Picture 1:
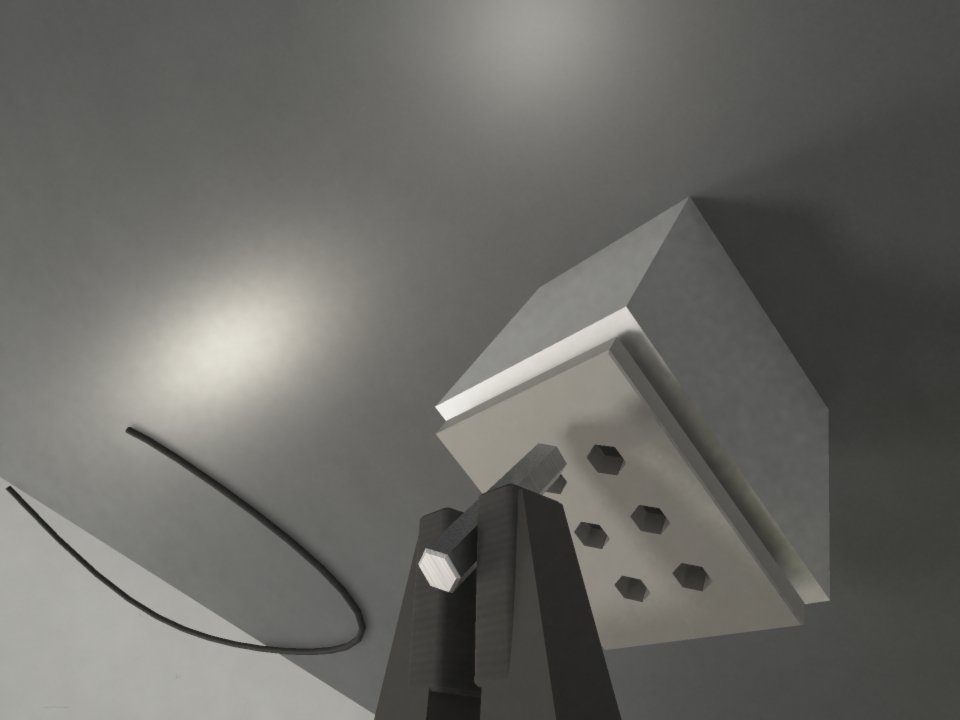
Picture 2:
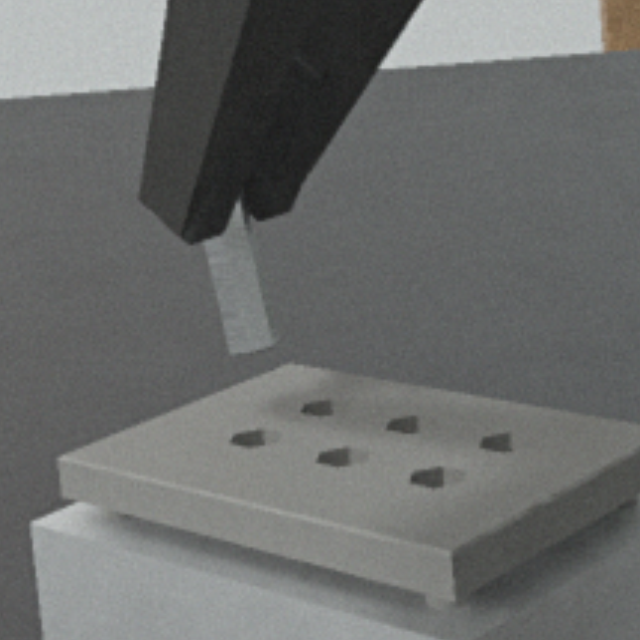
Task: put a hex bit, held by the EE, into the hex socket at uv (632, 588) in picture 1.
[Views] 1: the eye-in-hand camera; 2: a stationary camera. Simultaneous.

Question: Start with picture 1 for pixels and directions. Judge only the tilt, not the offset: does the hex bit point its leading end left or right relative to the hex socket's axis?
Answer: Right

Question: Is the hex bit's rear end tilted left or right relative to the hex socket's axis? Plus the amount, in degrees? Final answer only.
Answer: Left, 8.5°

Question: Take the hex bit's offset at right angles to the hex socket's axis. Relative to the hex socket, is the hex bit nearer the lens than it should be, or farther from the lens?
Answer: Nearer

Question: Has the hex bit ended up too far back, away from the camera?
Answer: No

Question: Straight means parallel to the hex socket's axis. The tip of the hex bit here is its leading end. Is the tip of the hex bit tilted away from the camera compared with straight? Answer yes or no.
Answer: yes

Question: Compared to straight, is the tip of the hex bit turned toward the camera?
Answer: No
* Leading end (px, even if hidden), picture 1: (549, 459)
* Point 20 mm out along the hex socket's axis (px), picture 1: (607, 669)
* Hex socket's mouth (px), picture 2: (438, 477)
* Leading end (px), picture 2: (255, 350)
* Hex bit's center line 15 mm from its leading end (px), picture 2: (230, 244)
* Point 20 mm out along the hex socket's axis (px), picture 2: (424, 317)
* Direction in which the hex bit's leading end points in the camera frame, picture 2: [0.23, 0.97, -0.02]
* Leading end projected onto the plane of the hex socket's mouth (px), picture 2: (261, 407)
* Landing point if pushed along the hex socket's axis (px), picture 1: (563, 433)

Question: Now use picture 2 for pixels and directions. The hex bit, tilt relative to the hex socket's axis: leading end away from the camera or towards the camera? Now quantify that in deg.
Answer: Towards, 8.0°

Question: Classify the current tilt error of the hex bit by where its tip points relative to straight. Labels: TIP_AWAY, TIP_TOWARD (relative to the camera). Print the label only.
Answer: TIP_TOWARD
